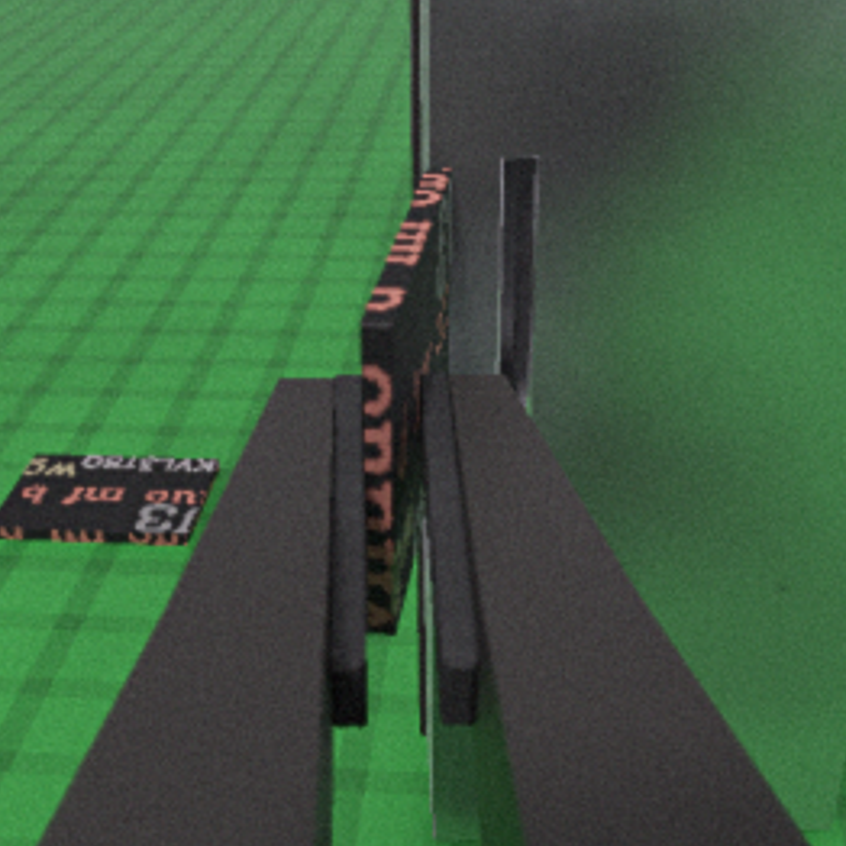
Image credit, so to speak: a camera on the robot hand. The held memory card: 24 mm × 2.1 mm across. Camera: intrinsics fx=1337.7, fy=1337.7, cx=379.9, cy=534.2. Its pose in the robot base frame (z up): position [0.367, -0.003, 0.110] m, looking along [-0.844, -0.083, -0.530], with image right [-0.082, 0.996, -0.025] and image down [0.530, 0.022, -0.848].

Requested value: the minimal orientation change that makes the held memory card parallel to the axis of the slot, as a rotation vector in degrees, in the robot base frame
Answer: [0, 0, 10]

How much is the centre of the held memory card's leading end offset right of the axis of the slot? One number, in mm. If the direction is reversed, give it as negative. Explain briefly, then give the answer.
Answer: Leading end at [437, 306], slot at [516, 300]
Gap along the axis ≈ 0.3 mm
Pushed straight in, it lands at [437, 304]
Its miss has a component of 78.2 px left
Scale that way ≈ 11.59 px/mm
Offset = 78.2 / 11.59 = 6.7 mm
So: -6.7

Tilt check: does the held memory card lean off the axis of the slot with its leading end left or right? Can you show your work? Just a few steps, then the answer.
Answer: Leading end at [437, 306]
30 mm back along its center line: [383, 476]
If it were straight, that would be at [459, 477]
The difference has a component of 75.0 px left
At about 14.75 px/mm, that's 75.0 / 14.75 = 5.1 mm
Its back end leans asin(5.1 / 30) = 10° that way, so its leading end points right
So: right

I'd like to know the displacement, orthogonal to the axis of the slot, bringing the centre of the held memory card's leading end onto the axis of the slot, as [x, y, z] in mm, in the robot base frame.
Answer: [-0.7, 6.8, 0.2]

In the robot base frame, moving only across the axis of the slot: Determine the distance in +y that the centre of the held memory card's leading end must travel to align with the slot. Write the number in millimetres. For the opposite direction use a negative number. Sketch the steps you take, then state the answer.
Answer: Move right ≈ 6.7 mm, along [-0.09, 0.98, 0.19]
Move away from the camera ≈ 1.2 mm, along [-0.02, 0.19, -0.98]
y: 6.7 × 0.98 + 1.2 × 0.19 = 6.8 mm
So: 6.8

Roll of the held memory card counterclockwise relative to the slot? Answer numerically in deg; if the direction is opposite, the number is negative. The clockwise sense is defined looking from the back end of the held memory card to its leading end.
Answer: -1
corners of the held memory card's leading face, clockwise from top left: [426, 168], [451, 169], [447, 429], [424, 428]
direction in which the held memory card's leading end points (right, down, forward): [0.16, -0.53, 0.83]
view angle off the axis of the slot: 23°
